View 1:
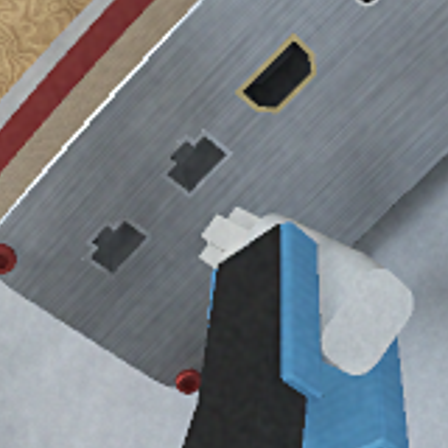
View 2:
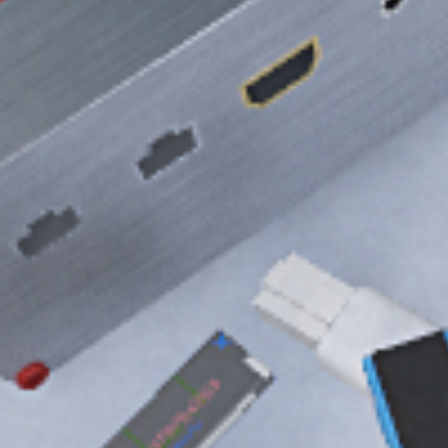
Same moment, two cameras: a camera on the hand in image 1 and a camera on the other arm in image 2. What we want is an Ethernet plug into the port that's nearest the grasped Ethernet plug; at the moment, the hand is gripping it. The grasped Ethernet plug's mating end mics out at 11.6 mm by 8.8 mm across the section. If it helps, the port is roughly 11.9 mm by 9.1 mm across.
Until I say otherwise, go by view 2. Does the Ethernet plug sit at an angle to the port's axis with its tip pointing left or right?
left
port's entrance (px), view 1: (196, 164)
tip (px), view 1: (229, 241)
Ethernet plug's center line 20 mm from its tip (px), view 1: (277, 269)
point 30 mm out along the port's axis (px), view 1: (222, 228)
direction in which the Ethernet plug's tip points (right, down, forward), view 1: [-0.47, -0.30, 0.83]
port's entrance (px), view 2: (167, 153)
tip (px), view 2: (274, 284)
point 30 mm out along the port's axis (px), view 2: (261, 266)
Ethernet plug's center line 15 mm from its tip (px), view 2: (342, 325)
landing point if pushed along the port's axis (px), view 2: (168, 156)
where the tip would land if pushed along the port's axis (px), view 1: (199, 167)
